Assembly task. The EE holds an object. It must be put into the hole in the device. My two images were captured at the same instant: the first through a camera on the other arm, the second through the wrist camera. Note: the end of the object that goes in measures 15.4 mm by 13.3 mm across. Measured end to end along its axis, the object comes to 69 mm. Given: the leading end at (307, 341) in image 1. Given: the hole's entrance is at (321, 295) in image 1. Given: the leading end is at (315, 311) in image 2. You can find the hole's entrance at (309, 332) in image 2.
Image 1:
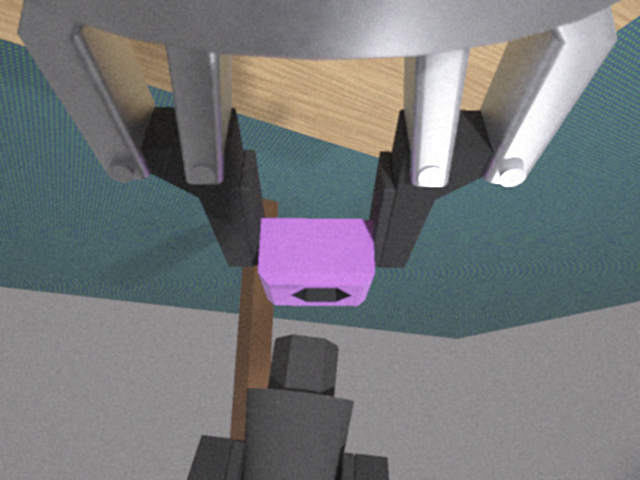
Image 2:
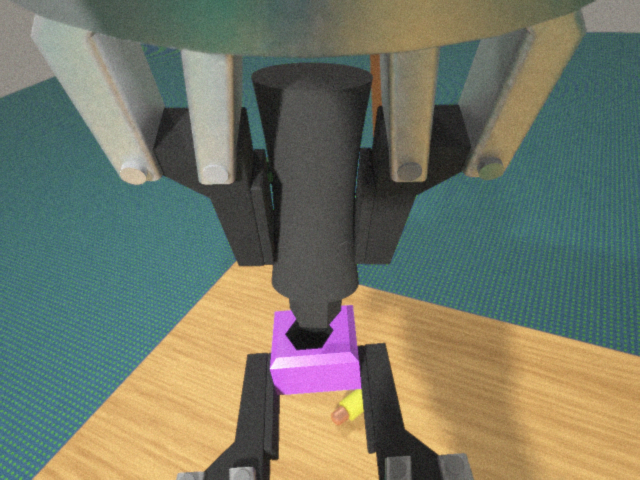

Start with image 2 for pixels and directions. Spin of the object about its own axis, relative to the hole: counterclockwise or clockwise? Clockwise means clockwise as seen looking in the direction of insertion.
Clockwise

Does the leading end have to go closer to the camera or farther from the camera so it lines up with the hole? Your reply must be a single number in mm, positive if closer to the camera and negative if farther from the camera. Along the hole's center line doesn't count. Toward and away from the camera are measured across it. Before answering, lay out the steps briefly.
Image 2: leading end at (315, 311), hole at (309, 332)
Image 1: leading end at (307, 341), hole at (321, 295)
Let g be the gap along the axis, d the offset away from image 2's camera, and s the offset to the right in image 2
s ≈ 3.0 mm
In image 2 it looks 5.7 mm out along the axis: 0.66 g + 0.76 d - 0.01 s = 5.7
In image 1 it looks 10.8 mm out along the axis: 0.96 g + 0.27 d + 0.03 s = 10.8
Solving: g = 12.0 mm, d = -2.8 mm
Answer: -2.8

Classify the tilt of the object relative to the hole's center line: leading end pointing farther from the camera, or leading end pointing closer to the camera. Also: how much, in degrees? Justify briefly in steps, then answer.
If it were straight, the object would be seen about 43° from end-on
It's seen about 42° from end-on
Its tail end leans 43 - 42 = 1° closer to the camera, so its leading end points farther from the camera
Answer: 1° farther

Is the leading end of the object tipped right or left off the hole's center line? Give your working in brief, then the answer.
Leading end at (315, 311)
50 mm back along its center line: (313, 160)
If it were straight, that would be at (290, 160)
The difference has a component of 22.2 px right
At about 4.4 px/mm, that's 22.2 / 4.4 = 5.0 mm
Its tail end leans asin(5.0 / 50) = 6° that way, so its leading end points left
Answer: Left
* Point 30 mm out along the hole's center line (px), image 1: (320, 423)
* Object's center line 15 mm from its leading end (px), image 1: (299, 408)
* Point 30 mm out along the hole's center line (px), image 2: (296, 260)
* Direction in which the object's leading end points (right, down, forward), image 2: [0.00, 0.78, 0.63]
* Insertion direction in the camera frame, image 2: [0.11, 0.78, 0.61]
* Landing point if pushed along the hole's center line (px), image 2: (319, 337)
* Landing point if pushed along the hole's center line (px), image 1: (308, 292)

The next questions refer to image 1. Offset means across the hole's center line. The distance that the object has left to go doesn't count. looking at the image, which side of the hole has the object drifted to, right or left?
left

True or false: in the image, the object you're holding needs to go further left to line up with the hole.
False
